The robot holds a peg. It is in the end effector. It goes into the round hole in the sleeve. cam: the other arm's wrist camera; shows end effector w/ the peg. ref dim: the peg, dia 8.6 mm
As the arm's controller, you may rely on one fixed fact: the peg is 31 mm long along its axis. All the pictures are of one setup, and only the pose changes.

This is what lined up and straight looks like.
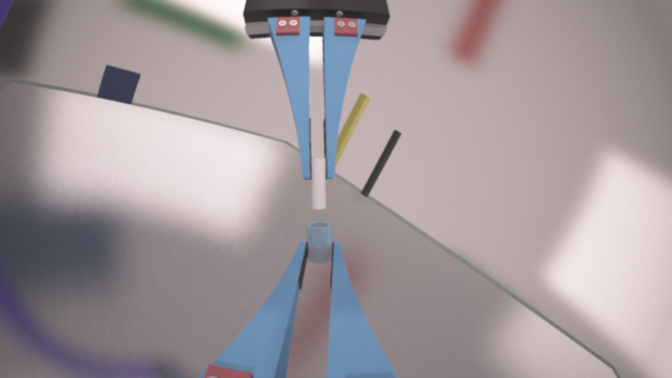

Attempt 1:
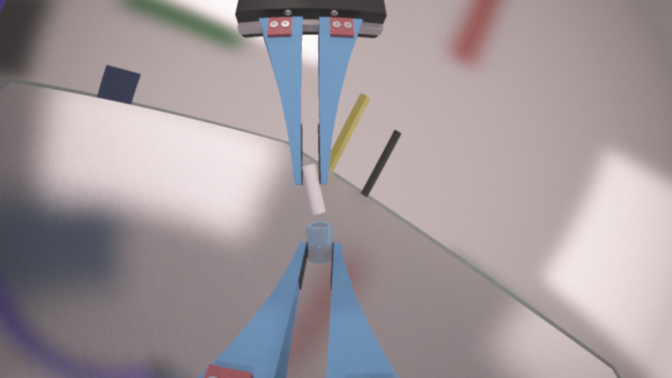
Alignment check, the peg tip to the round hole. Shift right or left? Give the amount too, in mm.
Right, 0.1 mm
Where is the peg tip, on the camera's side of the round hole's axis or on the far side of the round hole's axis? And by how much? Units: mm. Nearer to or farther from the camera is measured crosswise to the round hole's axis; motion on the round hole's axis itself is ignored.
Far side, 1.6 mm
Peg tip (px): (318, 212)
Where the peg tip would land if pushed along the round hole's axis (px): (319, 224)

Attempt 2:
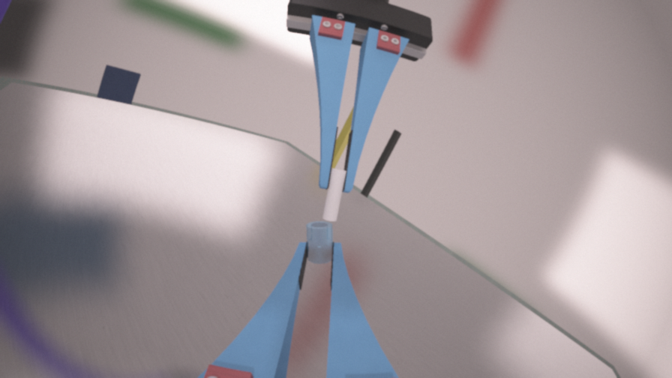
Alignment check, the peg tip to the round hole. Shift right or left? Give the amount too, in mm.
Left, 6.4 mm
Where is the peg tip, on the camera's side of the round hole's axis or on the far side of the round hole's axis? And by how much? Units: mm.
Camera's side, 5.5 mm
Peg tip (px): (329, 219)
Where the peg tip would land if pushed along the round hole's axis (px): (329, 227)

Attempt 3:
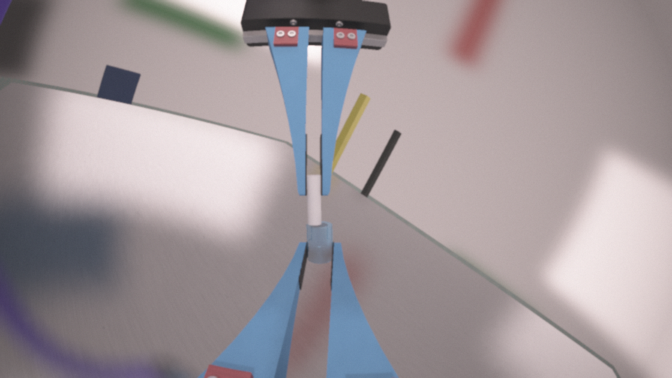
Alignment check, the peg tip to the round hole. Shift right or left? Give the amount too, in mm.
Right, 3.0 mm
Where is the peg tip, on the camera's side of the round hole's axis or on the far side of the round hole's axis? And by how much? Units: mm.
Camera's side, 0.5 mm
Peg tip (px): (314, 223)
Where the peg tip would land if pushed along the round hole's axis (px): (314, 225)

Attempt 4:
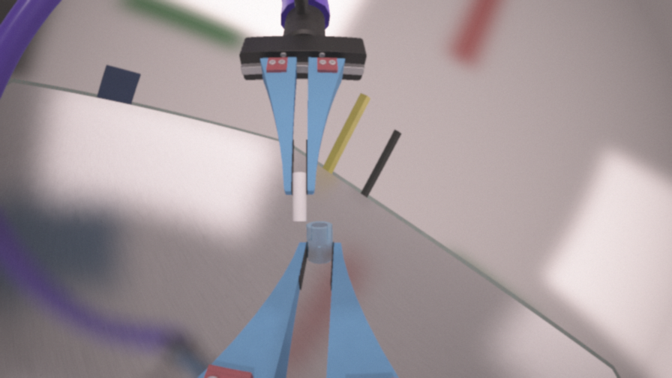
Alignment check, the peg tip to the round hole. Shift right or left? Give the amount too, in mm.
Right, 12.4 mm
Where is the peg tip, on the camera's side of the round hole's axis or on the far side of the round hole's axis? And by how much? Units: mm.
Camera's side, 0.2 mm
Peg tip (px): (299, 221)
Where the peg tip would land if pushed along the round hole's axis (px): (300, 225)

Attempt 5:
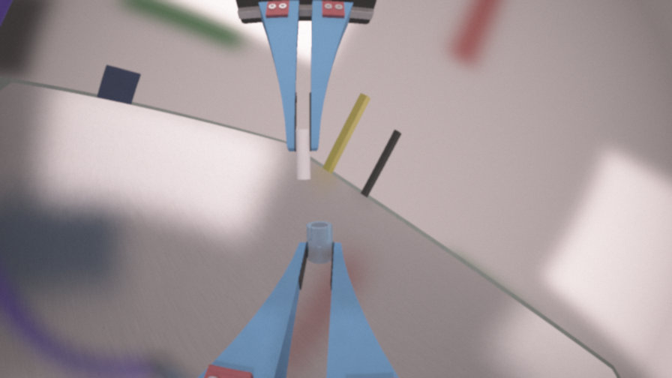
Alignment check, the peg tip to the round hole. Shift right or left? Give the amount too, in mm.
Right, 9.3 mm
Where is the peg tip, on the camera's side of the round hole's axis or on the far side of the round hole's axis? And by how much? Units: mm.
Far side, 3.9 mm
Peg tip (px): (303, 178)
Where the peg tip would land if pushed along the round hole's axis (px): (304, 223)

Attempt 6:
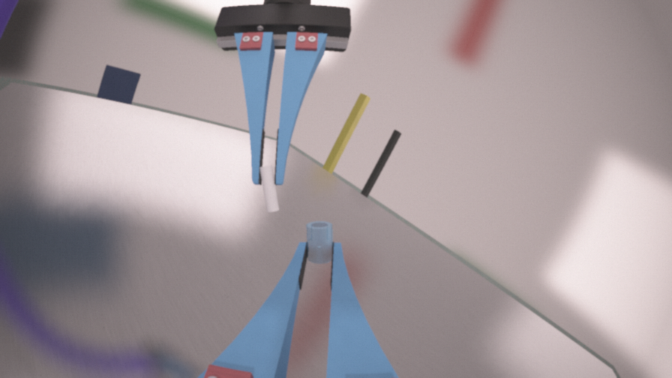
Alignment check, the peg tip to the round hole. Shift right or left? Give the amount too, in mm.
Right, 30.5 mm
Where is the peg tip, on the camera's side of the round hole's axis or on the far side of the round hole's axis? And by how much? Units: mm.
Far side, 17.1 mm
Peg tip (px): (273, 210)
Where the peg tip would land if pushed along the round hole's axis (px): (273, 219)

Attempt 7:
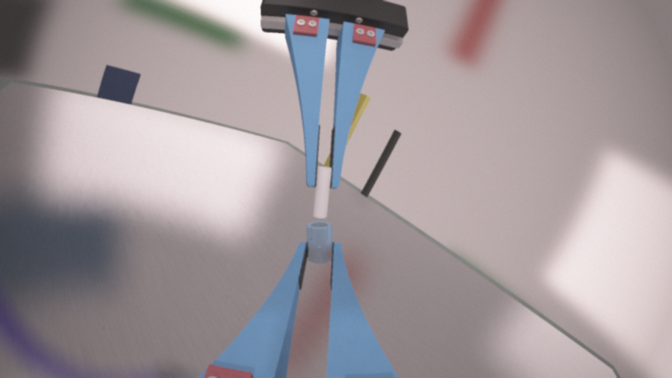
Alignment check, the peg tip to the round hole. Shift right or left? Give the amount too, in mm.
Left, 0.4 mm
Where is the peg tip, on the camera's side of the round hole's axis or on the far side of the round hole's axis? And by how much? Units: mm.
Camera's side, 1.3 mm
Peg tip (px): (319, 216)
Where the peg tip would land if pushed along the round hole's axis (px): (320, 225)
